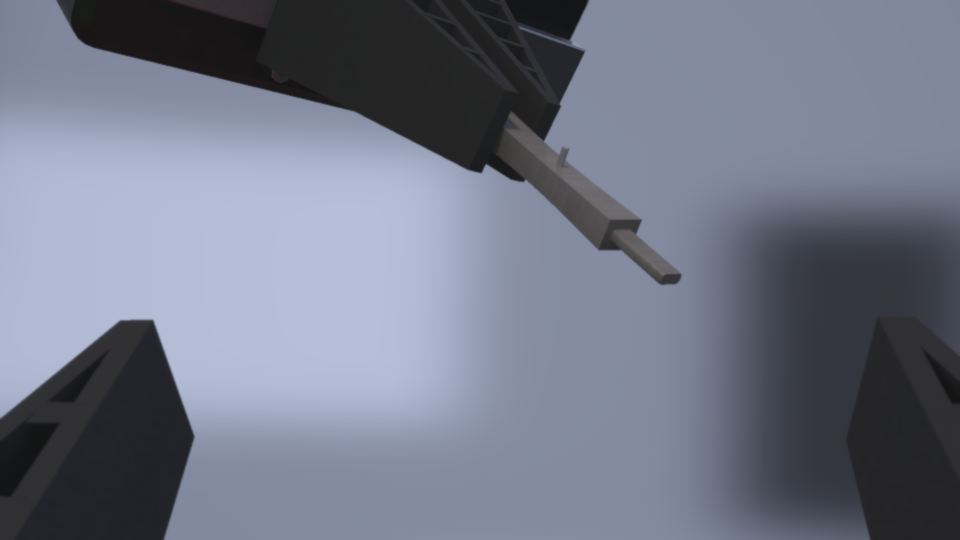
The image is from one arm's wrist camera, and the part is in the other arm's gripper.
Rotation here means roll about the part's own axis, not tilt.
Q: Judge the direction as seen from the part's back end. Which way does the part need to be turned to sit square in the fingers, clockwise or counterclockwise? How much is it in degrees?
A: counterclockwise, 9 deg

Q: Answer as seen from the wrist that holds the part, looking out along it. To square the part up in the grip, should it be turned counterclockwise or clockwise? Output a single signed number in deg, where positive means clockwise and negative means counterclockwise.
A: -9
